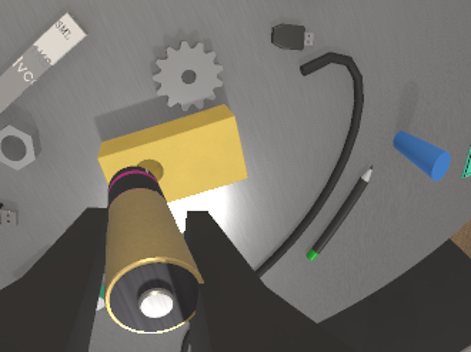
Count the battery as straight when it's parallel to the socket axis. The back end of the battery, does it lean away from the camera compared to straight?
No
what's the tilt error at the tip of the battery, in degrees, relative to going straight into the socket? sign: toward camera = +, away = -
-12.4°
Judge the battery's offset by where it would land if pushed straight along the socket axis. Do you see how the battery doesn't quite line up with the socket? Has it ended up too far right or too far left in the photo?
It's ended up too far left.
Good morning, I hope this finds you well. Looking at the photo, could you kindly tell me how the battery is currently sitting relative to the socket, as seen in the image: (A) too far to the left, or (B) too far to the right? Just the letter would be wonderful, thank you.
A
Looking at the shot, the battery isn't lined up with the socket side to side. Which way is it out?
Left
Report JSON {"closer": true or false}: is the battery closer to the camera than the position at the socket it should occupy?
{"closer": true}
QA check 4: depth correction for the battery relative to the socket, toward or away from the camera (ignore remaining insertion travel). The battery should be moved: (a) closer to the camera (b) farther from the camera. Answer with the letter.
b
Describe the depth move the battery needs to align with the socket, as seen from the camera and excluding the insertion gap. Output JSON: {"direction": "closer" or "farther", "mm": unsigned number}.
{"direction": "farther", "mm": 36.0}
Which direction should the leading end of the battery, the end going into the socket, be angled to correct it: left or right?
right
